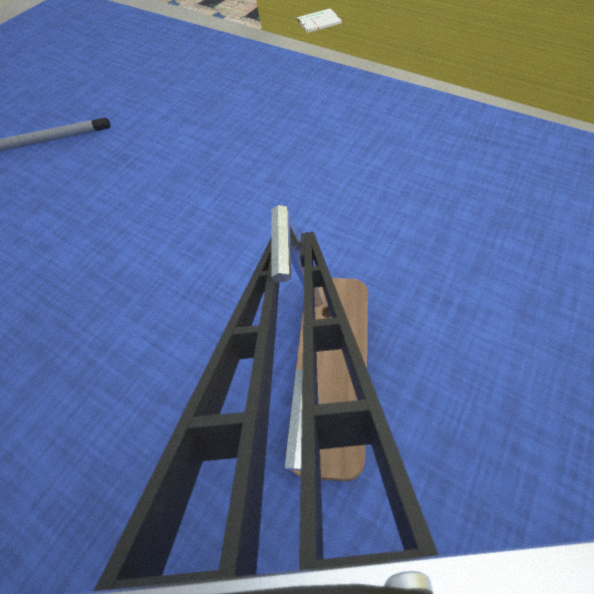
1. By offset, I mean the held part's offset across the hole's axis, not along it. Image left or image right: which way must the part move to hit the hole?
Image right

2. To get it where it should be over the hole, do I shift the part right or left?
right

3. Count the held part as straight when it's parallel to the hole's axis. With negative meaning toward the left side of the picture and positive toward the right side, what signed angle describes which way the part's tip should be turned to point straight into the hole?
-6°

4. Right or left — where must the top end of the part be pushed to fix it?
It must be pushed to the right.

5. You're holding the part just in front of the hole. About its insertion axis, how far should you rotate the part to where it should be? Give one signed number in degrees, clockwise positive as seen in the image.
+9°

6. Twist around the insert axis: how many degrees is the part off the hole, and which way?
9°, counterclockwise
